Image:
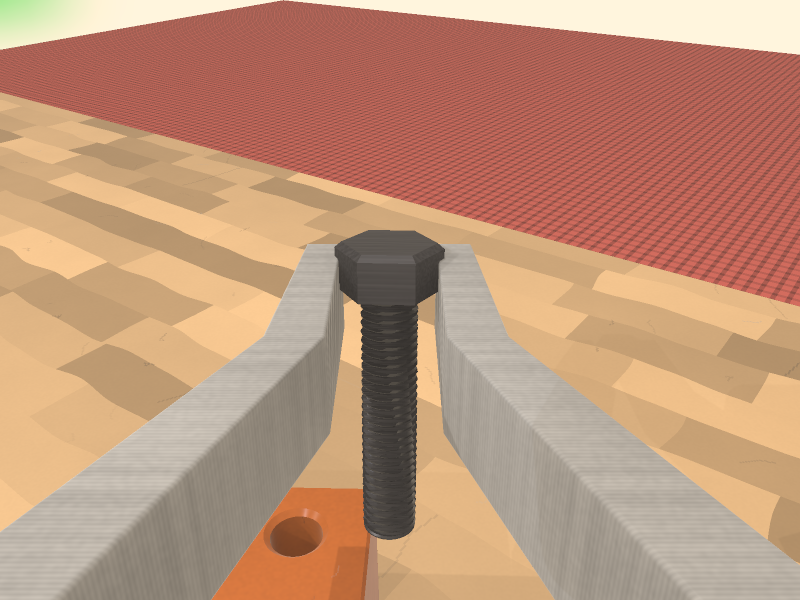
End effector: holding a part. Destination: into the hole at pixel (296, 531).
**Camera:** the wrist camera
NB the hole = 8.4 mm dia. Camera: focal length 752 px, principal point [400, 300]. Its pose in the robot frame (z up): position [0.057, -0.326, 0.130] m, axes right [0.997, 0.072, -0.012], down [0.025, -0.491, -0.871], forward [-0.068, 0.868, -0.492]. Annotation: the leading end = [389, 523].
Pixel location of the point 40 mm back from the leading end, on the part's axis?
[389, 275]

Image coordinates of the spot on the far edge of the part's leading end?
[386, 508]

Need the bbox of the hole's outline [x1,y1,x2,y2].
[269, 512, 322, 552]

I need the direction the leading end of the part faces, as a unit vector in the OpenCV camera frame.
[0.00, 0.93, 0.37]

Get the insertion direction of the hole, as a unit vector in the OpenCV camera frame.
[0.01, 0.87, 0.49]

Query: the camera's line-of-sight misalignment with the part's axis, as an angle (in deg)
52 degrees

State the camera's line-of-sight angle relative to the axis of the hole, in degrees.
44 degrees

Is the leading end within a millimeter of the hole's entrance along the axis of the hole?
no

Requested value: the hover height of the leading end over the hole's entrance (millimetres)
4.8 mm

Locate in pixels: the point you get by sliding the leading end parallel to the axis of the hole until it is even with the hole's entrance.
[390, 546]

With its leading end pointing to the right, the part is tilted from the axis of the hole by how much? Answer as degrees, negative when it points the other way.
-2

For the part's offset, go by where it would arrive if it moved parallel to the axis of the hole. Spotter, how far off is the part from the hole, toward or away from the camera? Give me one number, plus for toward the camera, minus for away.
+4.9 mm

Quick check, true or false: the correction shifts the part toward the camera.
False

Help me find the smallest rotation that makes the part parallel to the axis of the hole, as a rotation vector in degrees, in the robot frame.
[8, 0, 0]

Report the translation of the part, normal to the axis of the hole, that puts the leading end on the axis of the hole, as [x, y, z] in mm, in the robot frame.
[-15.1, 2.1, 0.0]

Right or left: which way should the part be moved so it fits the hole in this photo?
left

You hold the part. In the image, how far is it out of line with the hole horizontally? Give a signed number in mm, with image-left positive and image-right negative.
-14.4 mm

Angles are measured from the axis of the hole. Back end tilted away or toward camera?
away

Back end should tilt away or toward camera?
toward

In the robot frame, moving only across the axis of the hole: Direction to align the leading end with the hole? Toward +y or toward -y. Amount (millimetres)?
+y, 2.1 mm

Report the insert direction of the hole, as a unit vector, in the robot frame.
[0.00, 0.00, -1.00]

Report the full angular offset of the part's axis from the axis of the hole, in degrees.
8 degrees
